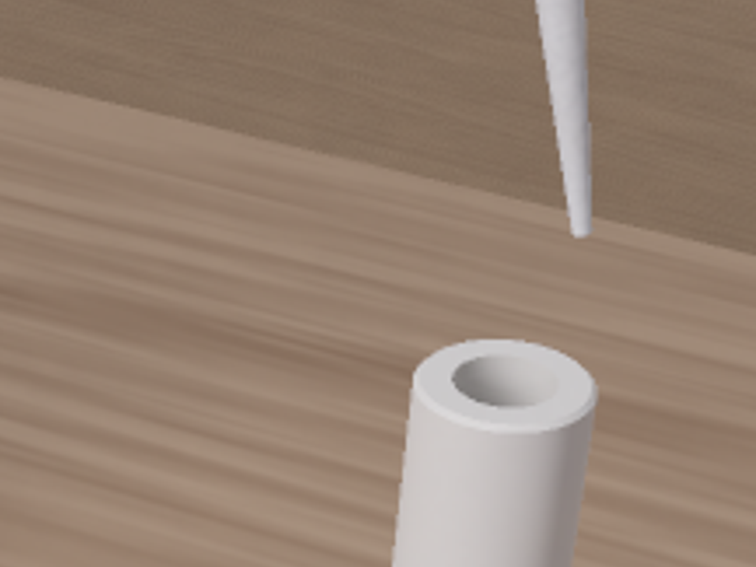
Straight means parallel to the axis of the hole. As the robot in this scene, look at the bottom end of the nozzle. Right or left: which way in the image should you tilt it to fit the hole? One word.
left
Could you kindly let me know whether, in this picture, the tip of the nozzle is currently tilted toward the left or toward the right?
The tip is tilted toward the right.
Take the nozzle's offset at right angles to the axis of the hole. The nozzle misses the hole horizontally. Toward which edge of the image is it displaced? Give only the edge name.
right
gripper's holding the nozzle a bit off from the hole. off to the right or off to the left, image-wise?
to the right
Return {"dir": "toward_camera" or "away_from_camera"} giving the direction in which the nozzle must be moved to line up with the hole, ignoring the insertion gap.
{"dir": "away_from_camera"}
